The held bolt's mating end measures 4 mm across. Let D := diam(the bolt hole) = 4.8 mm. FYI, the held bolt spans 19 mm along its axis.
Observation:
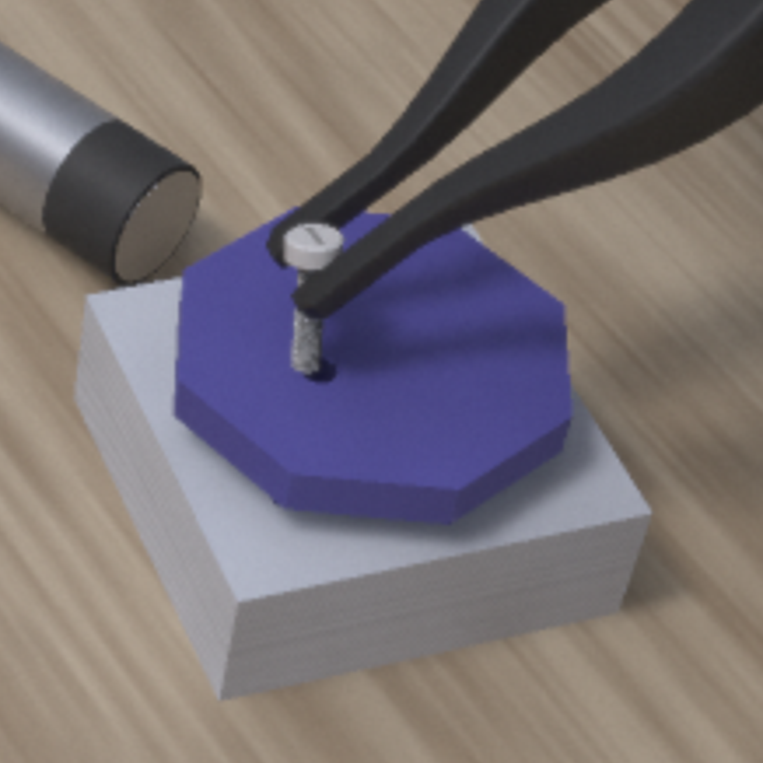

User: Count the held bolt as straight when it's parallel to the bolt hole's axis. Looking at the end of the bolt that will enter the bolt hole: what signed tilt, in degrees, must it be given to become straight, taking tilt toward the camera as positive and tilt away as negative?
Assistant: -14°
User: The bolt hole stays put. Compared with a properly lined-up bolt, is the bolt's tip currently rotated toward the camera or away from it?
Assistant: The tip is rotated 14° toward the camera.
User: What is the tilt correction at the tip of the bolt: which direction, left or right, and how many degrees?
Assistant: Left, 6°
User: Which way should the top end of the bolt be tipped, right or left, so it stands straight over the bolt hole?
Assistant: It should be tipped right.
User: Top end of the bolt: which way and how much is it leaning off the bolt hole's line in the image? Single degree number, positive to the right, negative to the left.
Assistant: -6°
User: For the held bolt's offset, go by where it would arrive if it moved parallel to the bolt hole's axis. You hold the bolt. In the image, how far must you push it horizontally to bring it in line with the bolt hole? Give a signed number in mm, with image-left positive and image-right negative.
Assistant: -1.9 mm
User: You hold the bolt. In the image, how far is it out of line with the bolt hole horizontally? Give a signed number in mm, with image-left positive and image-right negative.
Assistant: +1.9 mm
